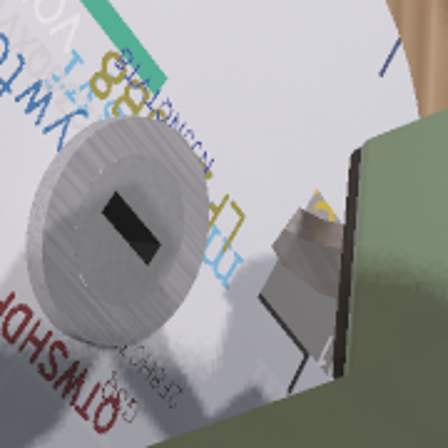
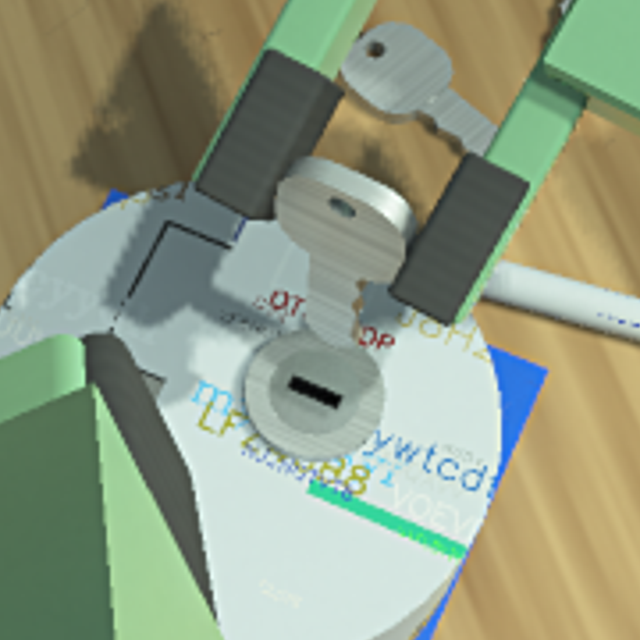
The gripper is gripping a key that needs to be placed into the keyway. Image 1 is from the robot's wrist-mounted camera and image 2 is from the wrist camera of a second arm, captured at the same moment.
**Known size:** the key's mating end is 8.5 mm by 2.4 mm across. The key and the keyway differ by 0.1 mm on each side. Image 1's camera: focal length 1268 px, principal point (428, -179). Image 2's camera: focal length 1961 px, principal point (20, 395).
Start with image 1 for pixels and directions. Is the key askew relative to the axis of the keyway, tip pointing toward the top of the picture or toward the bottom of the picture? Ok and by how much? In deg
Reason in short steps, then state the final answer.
Tip at (284, 245)
10 mm back along its center line: (372, 264)
If it were straight, that would be at (372, 254)
The difference has a component of 10.6 px toward the bottom of the picture
At about 12.39 px/mm, that's 10.6 / 12.39 = 0.9 mm
Its back end leans asin(0.9 / 10) = 5° that way, so its tip points toward the top of the picture
Answer: 5 degrees up

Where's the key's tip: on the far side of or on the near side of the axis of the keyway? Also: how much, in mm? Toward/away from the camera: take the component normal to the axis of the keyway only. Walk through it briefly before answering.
Image 1: tip at (284, 245), keyway at (131, 228)
Image 2: tip at (333, 336), keyway at (314, 392)
Let g be the gap along the axis, d the offset away from image 1's camera, and s the offset downward in image 1
s ≈ 0.1 mm
In image 1 it looks 13.6 mm out along the axis: 0.68 g + 0.73 d = 13.6
In image 2 it looks 1.1 mm across the axis (right is positive): -0.94 d - 0.33 s = 1.1
Solving: g = 21.3 mm, d = -1.2 mm
Answer: 1.2 mm to the near side

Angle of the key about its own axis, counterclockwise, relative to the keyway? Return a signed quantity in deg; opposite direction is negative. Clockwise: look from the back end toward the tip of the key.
-5
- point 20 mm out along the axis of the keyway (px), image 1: (282, 243)
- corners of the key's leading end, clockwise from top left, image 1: (286, 225), (296, 244), (282, 265), (271, 246)
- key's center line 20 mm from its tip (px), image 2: (340, 268)
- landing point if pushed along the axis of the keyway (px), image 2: (322, 390)
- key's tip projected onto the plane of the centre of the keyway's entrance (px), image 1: (122, 229)
